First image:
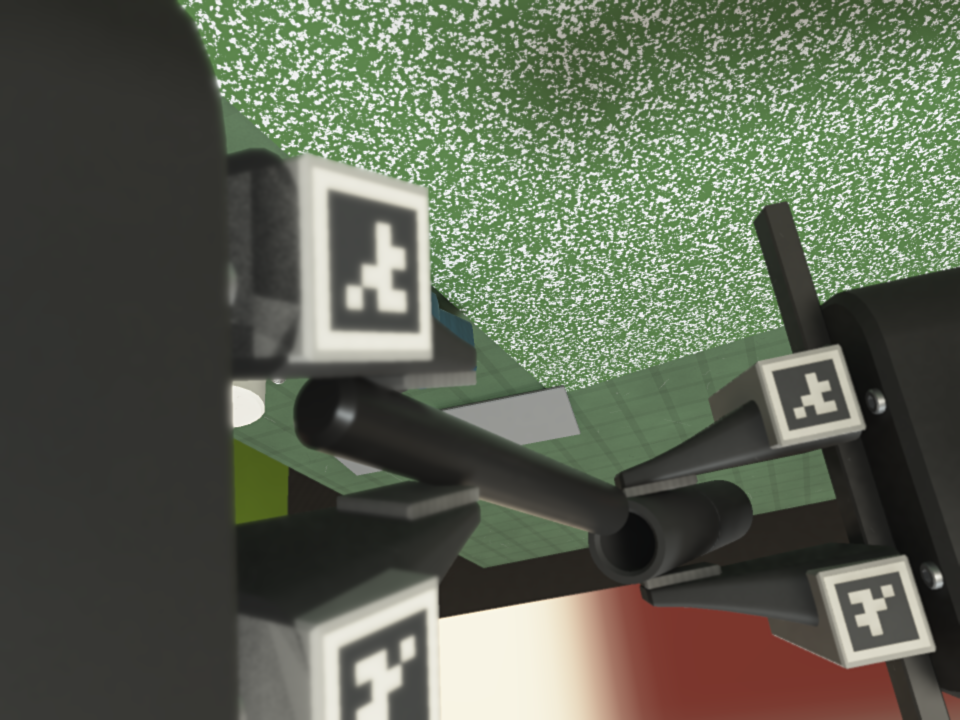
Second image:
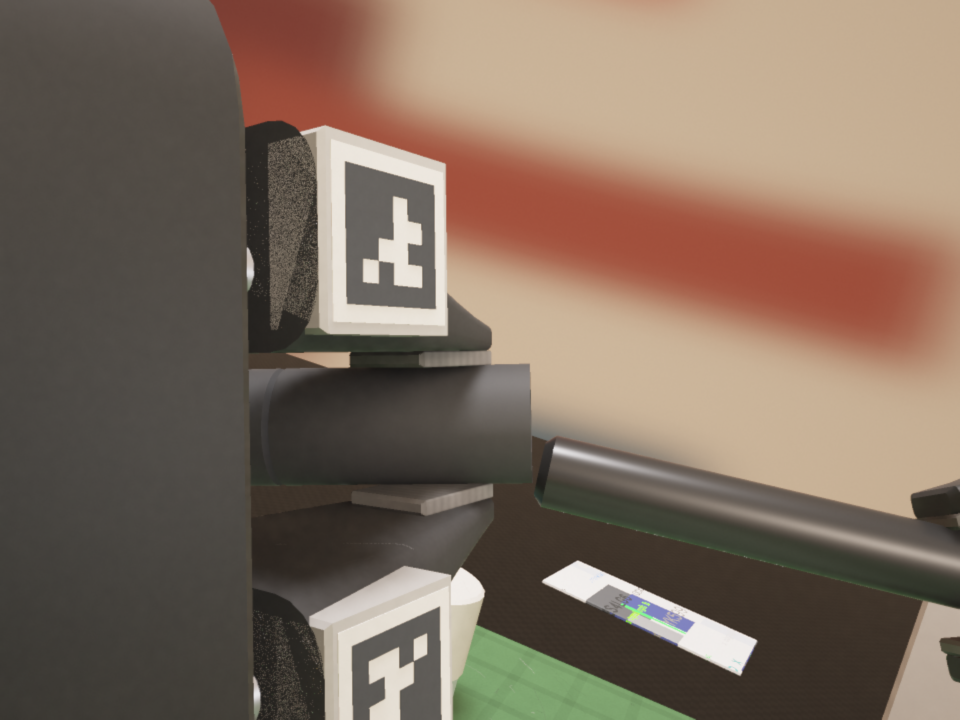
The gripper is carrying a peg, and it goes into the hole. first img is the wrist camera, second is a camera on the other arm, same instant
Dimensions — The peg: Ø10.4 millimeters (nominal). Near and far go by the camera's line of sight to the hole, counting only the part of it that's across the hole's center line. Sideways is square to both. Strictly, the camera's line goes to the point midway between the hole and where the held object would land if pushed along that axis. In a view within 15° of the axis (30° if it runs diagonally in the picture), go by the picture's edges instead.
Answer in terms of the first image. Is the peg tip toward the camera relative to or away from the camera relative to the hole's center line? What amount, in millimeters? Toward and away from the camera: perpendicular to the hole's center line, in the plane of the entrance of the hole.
Away, 1 mm
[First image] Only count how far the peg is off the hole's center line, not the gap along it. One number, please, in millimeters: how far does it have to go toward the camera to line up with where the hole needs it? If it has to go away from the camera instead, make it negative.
+1 mm
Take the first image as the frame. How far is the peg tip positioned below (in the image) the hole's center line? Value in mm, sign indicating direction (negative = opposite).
-7
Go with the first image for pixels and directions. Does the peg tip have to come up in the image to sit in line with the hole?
No
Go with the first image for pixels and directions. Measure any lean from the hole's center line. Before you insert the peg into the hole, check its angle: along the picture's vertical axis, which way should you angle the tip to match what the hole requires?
Up
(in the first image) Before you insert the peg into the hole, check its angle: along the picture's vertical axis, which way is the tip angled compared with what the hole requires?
Down
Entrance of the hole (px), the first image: (625, 541)
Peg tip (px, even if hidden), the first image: (607, 510)
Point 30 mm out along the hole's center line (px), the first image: (554, 564)
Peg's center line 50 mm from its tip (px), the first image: (470, 460)
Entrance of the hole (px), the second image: (531, 422)
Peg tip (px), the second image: (539, 468)
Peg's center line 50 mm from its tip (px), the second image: (899, 554)
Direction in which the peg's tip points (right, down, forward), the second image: [-0.97, -0.22, 0.12]
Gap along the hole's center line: 1 mm
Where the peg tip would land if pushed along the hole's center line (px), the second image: (532, 468)
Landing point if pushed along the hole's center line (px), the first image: (609, 510)
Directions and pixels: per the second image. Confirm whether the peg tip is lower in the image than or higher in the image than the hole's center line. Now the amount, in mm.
Lower, 7 mm
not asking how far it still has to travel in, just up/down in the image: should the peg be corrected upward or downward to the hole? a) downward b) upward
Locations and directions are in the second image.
b
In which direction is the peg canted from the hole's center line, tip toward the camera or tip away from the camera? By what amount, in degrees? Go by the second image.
Away, 1°
